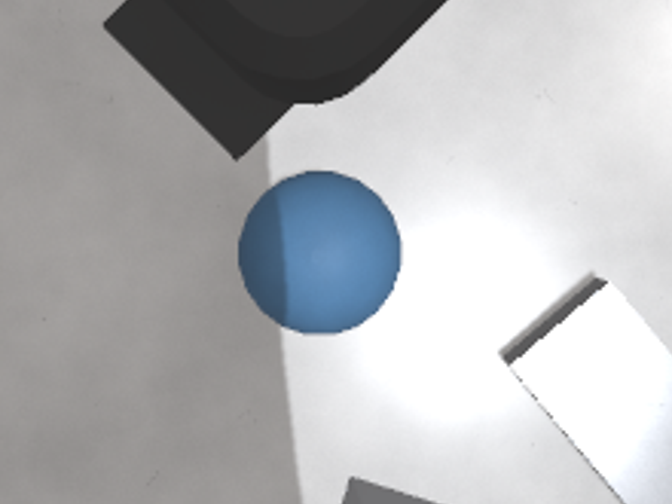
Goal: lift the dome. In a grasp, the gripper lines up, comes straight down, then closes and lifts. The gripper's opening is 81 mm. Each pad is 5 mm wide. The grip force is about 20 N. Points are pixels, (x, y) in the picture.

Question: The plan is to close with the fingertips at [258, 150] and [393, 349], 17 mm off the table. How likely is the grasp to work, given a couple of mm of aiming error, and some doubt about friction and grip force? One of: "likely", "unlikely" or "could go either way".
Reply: could go either way
